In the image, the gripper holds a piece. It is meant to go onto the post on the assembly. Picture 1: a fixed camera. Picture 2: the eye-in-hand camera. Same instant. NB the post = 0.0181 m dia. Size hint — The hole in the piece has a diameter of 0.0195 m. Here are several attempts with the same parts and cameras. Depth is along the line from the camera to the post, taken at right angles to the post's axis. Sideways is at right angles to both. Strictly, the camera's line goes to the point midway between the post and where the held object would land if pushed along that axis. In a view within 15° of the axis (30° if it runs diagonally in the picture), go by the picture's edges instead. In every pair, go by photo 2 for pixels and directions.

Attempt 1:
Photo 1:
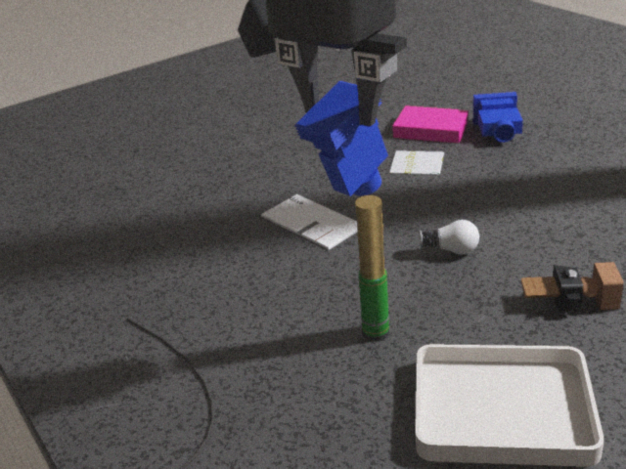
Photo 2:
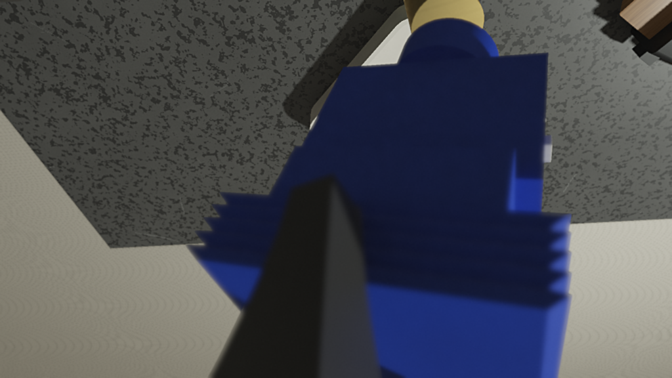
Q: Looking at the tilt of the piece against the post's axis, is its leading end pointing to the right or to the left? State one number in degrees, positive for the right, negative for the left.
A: +18
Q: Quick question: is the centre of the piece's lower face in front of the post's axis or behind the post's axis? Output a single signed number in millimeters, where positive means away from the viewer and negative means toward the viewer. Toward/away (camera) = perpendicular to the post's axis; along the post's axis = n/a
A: 0.0
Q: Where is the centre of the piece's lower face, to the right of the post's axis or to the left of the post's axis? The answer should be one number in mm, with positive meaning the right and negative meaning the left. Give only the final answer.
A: -2.3
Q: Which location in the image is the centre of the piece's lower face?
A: x=448, y=62
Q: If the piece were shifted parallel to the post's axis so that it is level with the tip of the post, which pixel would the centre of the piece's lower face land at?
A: x=438, y=30

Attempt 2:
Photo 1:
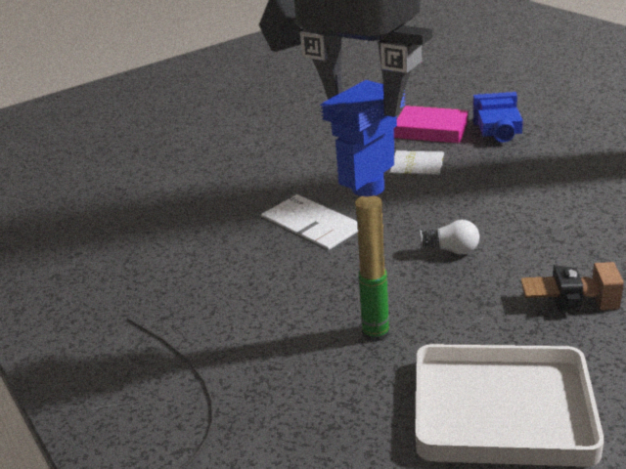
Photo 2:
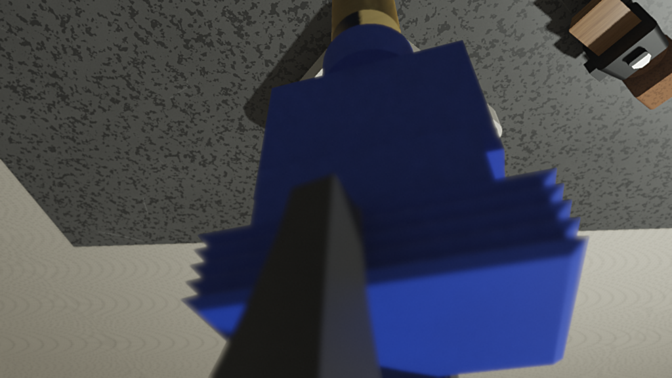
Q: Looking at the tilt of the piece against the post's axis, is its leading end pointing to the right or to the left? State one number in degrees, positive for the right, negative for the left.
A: 0
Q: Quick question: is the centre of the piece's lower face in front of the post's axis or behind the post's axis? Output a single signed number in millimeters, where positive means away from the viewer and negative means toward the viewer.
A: 0.0
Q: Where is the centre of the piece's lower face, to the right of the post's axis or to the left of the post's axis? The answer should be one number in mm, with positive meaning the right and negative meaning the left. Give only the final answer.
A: 0.0
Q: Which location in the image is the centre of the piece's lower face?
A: x=368, y=66
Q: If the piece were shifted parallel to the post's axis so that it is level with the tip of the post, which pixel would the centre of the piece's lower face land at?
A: x=366, y=43

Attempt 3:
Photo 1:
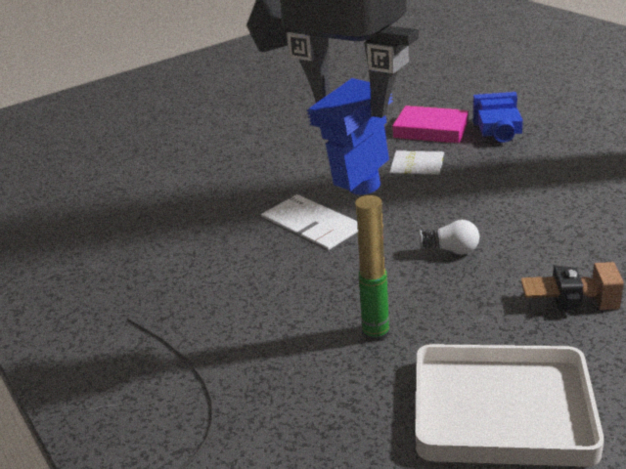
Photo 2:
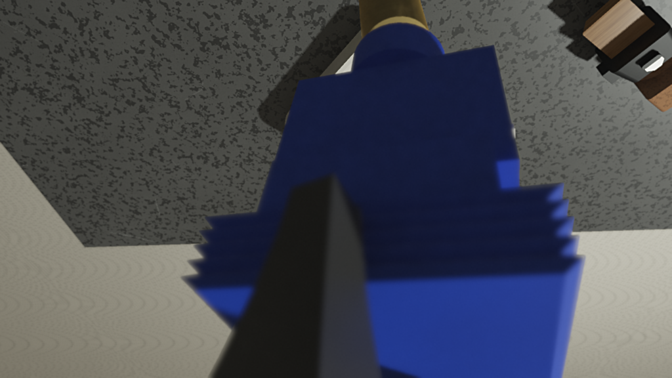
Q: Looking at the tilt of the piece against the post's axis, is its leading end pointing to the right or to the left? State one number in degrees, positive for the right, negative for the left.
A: +7
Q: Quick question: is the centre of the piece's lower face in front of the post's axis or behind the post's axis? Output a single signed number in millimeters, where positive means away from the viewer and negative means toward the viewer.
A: -3.0
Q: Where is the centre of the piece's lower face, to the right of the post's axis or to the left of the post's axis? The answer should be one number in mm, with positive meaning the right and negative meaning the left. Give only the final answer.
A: -0.4
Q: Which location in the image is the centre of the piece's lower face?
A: x=398, y=65
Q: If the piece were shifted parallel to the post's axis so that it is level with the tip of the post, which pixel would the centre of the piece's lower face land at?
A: x=393, y=39

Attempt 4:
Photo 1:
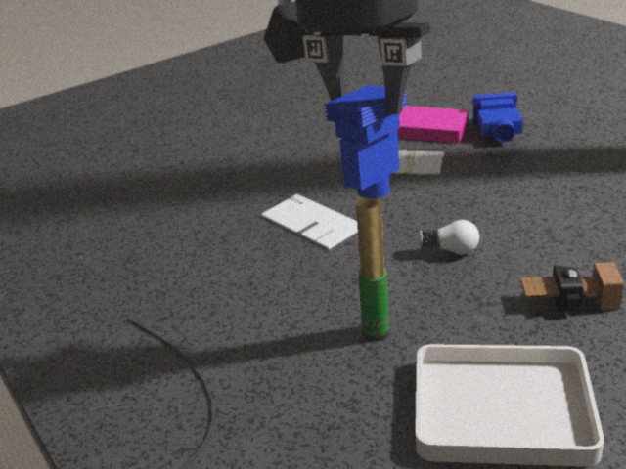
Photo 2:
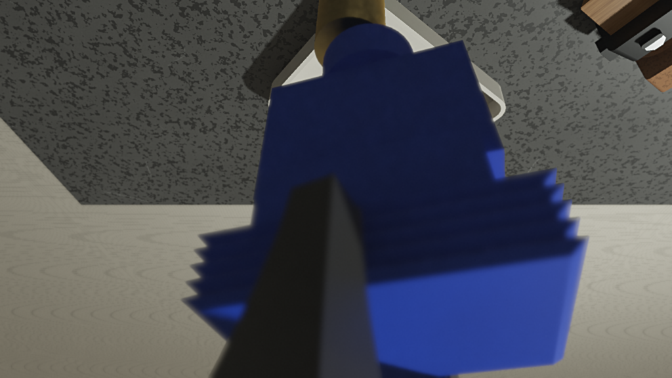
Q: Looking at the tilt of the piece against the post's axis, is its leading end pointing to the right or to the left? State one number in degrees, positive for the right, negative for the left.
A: -2
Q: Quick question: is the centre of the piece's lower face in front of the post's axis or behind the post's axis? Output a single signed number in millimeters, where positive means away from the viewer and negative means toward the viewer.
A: +0.4
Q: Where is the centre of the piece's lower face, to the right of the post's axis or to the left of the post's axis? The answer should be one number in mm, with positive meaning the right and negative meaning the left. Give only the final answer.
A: +4.5
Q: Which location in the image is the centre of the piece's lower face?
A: x=368, y=66
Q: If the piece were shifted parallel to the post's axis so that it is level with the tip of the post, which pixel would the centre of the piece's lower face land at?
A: x=368, y=50

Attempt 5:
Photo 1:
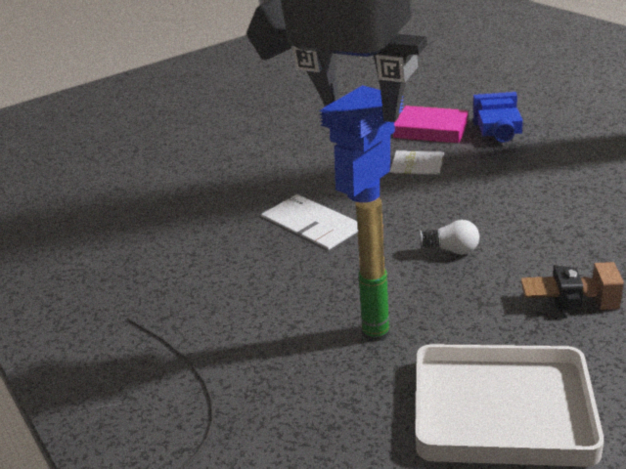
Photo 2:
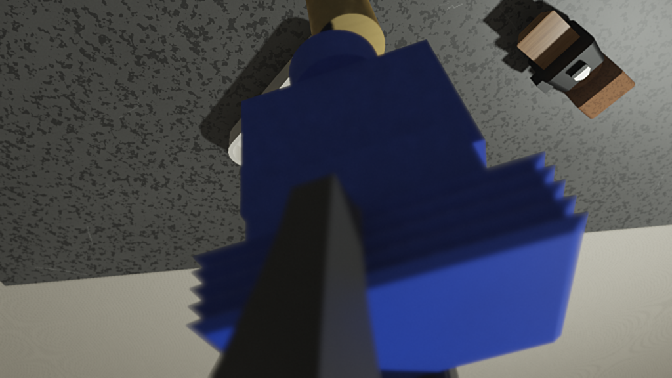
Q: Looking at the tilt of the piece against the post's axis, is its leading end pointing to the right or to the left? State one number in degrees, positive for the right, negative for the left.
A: -1
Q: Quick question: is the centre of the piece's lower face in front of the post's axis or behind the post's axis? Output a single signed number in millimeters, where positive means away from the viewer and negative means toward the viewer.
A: +0.2
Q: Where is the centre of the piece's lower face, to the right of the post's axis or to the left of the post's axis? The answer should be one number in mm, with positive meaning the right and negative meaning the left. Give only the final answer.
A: -5.2
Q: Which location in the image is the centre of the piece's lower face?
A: x=334, y=72
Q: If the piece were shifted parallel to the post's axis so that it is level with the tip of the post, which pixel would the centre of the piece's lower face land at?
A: x=330, y=55

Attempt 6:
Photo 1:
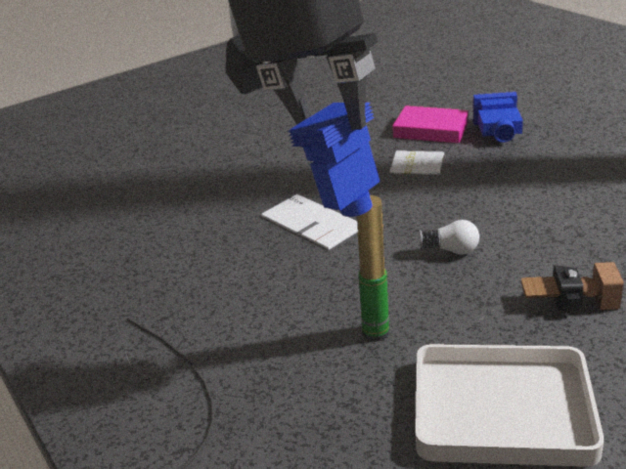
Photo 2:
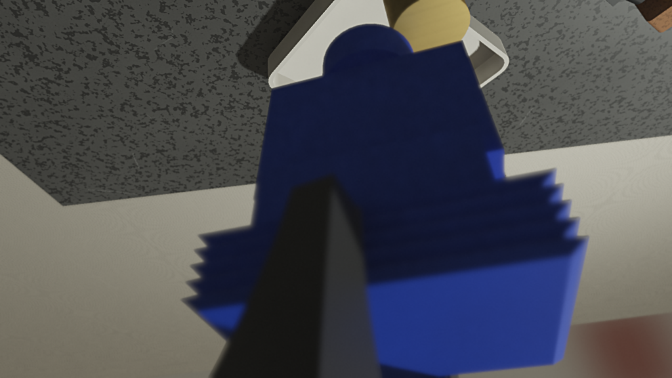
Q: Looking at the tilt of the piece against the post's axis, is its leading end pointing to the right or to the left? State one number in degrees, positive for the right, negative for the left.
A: +2
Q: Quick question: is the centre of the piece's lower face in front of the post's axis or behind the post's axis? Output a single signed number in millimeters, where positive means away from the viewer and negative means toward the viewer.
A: +2.1
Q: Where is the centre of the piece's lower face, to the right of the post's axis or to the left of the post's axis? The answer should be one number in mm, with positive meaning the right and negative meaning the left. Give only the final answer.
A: -16.2
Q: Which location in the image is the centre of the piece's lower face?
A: x=368, y=66
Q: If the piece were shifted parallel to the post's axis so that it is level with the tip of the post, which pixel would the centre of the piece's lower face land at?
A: x=366, y=57
